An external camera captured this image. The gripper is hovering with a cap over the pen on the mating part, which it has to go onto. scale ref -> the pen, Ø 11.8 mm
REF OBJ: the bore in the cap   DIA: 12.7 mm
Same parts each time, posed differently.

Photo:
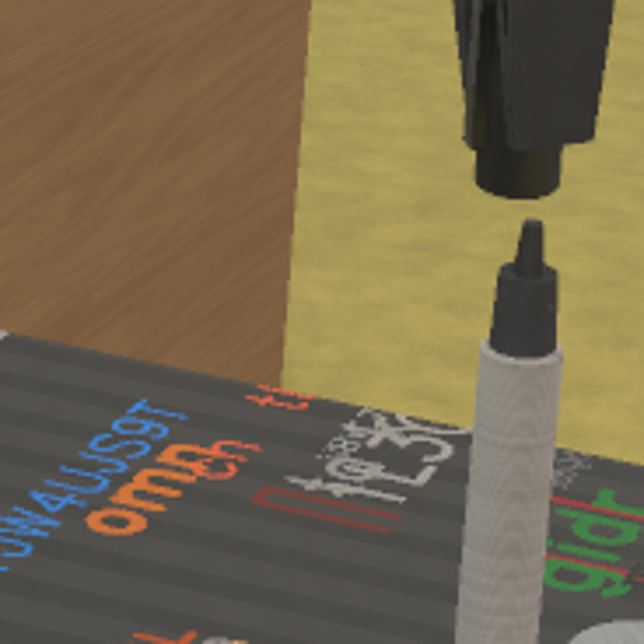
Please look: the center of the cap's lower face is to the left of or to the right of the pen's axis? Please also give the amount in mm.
3.5 mm left
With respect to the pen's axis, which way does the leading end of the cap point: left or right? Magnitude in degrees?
1 degree right
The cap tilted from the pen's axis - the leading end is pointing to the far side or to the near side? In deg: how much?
5 degrees to the far side

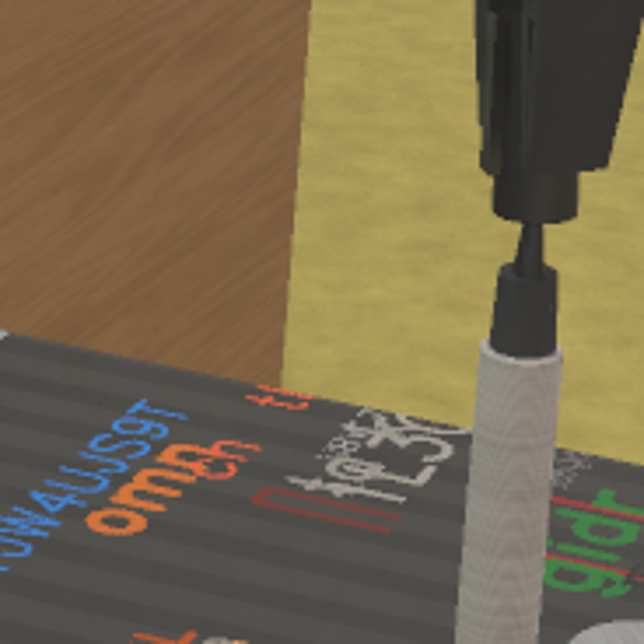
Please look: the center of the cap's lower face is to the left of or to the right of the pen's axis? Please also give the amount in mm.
0.1 mm right
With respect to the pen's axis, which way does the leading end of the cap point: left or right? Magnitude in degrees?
2 degrees right
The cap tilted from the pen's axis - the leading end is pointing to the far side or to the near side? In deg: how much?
4 degrees to the near side

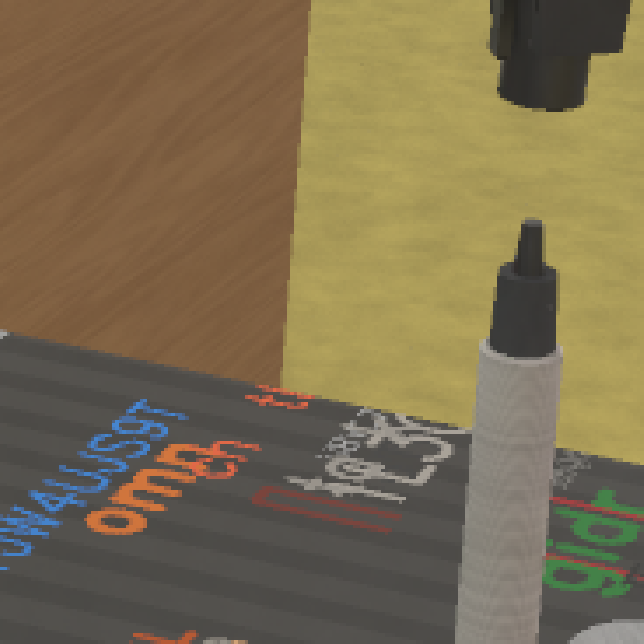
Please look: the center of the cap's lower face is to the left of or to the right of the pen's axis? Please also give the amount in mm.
0.5 mm left
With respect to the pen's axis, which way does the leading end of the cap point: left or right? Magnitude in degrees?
2 degrees left
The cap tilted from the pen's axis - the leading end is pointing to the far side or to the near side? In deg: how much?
0 degrees

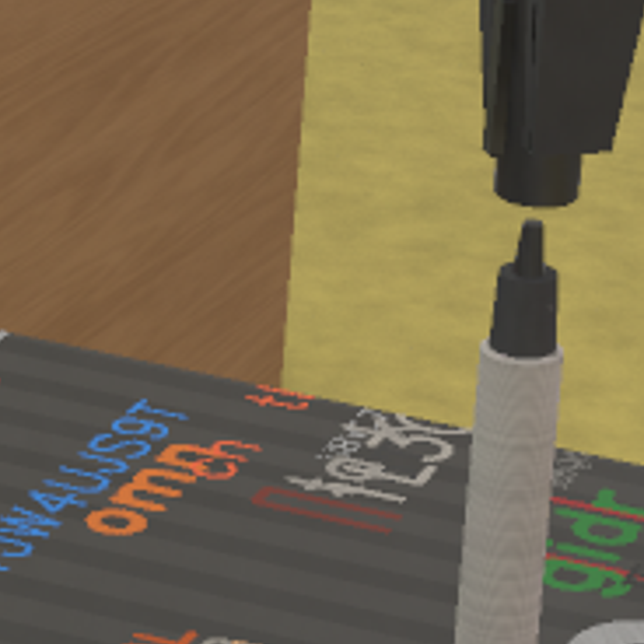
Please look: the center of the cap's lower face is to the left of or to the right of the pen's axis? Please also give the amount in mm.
0.0 mm
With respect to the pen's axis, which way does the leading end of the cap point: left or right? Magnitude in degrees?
0 degrees
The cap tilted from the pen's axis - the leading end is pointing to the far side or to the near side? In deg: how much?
0 degrees

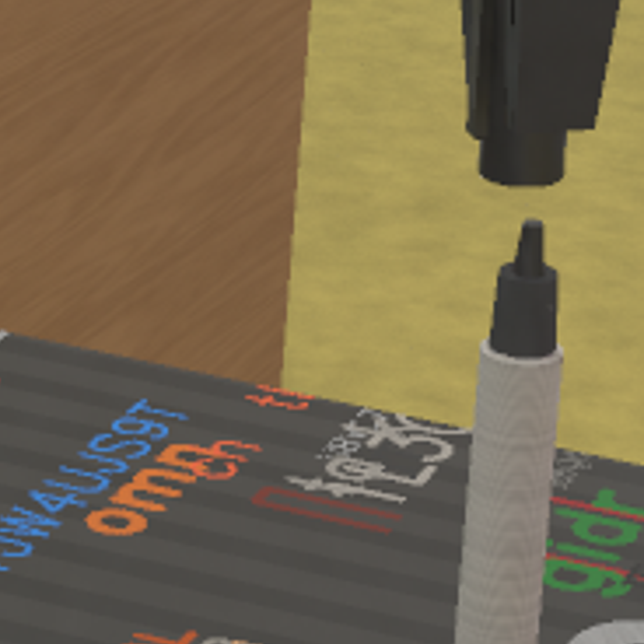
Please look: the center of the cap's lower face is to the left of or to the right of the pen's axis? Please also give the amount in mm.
2.9 mm left
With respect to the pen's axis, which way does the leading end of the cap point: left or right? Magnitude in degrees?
2 degrees right
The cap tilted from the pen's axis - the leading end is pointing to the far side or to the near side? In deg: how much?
1 degree to the near side
